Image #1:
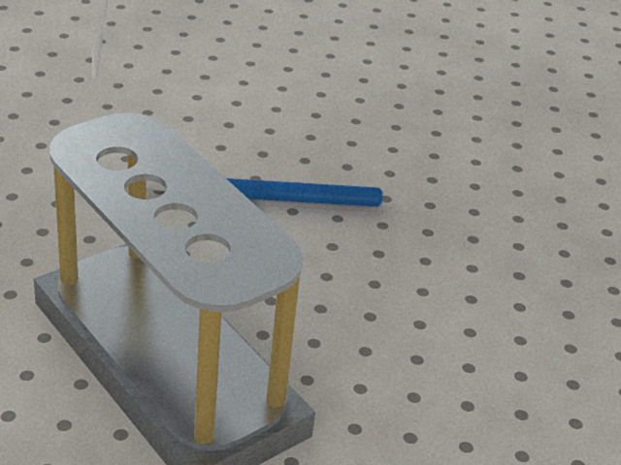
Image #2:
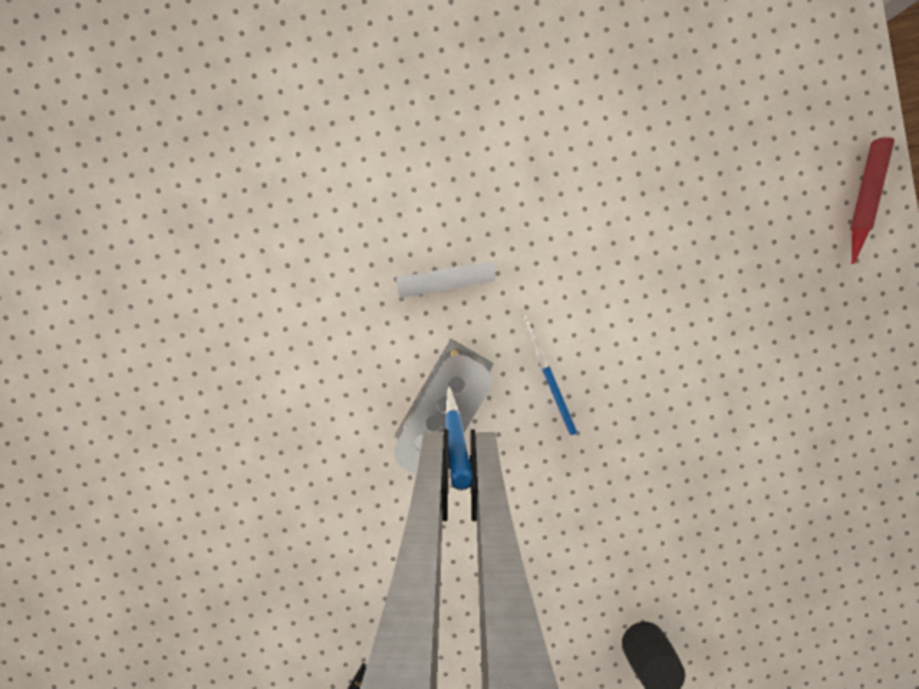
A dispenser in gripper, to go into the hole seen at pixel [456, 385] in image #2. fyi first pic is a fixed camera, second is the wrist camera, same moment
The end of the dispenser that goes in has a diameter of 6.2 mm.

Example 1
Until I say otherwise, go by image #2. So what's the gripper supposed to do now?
Tilt the dispenser's rear end 2° left and 5° up in the image, pivoting on its tip. Move the dispenser 4.5 mm right and 3.1 mm down in the image. Then guide it straight in.
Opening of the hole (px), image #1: x=117, y=158
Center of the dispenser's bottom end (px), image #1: x=94, y=76
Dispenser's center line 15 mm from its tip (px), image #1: x=99, y=21
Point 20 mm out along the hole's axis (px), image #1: x=116, y=90
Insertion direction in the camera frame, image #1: [-0.09, 0.78, 0.62]
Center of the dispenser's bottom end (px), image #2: x=448, y=387
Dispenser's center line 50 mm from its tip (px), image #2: x=453, y=419
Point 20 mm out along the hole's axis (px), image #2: x=457, y=391
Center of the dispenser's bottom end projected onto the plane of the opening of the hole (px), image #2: x=449, y=380
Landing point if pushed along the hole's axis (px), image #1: x=97, y=163
